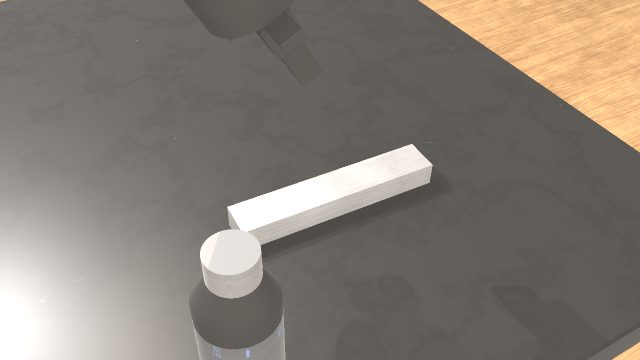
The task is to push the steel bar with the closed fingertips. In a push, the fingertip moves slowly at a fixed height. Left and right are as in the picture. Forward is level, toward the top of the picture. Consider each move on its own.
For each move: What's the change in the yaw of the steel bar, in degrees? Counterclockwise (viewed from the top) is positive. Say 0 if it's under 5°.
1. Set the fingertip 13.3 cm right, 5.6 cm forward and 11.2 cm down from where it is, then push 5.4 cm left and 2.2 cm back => 0
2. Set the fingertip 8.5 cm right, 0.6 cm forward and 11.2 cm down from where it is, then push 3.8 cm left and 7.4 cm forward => 43
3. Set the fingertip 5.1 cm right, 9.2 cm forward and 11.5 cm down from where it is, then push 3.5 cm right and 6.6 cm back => -26
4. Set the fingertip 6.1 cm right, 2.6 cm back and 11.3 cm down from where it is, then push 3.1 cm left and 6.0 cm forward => 28
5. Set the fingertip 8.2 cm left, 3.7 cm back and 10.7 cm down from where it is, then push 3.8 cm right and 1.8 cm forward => 0
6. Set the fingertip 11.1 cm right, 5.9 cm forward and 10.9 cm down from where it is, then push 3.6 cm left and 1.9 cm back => 0
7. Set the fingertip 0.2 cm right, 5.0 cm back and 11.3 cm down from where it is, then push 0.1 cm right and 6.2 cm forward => -22
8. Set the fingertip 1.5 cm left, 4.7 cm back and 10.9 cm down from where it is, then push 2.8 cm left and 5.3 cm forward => -29
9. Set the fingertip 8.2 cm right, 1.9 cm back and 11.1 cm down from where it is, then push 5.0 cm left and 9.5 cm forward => 47
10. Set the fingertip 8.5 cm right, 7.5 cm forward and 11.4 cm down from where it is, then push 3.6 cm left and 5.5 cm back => -24
